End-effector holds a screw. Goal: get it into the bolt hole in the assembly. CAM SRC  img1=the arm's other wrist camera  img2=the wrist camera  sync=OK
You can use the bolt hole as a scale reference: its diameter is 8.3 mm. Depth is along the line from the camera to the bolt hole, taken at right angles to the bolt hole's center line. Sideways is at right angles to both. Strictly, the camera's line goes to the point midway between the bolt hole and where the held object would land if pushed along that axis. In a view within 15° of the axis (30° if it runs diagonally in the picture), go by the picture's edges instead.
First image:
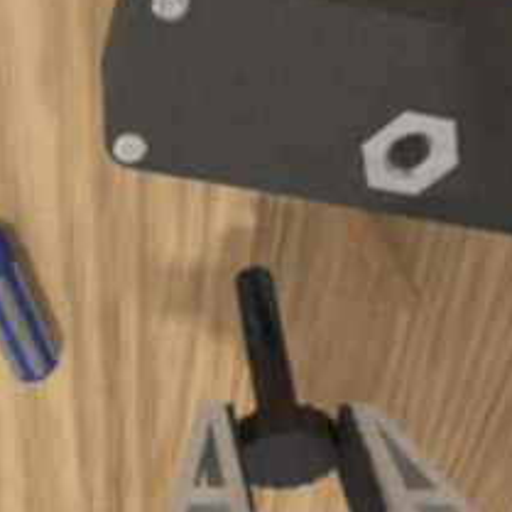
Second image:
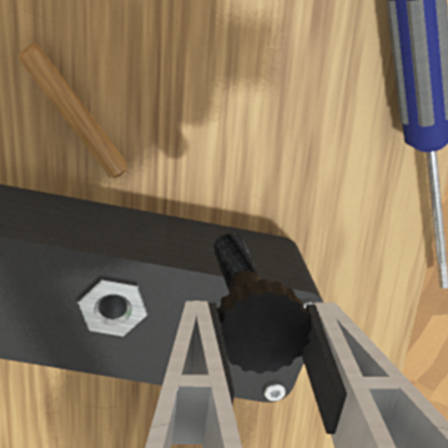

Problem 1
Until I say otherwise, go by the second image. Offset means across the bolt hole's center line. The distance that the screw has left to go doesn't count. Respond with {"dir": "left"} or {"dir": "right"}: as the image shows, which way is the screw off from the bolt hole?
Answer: {"dir": "right"}
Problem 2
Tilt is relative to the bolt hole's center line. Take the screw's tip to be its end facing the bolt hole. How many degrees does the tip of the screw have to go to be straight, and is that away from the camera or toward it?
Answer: 7°, toward the camera
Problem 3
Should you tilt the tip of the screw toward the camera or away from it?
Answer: toward
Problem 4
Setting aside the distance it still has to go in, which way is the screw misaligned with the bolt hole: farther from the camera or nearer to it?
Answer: Nearer
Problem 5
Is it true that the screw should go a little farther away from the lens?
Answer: Yes
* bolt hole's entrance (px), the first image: [411, 155]
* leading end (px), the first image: [253, 277]
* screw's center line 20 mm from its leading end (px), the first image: [266, 351]
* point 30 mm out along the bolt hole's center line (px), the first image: [458, 249]
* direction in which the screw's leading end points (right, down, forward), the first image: [0.00, -0.75, 0.66]
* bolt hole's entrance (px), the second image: [112, 309]
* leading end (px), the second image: [228, 246]
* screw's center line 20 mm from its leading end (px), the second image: [242, 280]
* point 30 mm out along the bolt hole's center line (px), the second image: [116, 379]
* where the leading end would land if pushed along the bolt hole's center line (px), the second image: [224, 232]
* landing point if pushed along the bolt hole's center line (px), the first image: [248, 256]
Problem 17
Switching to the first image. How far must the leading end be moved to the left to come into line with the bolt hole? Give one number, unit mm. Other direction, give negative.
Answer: -37.0
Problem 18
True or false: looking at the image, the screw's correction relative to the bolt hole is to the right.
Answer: True
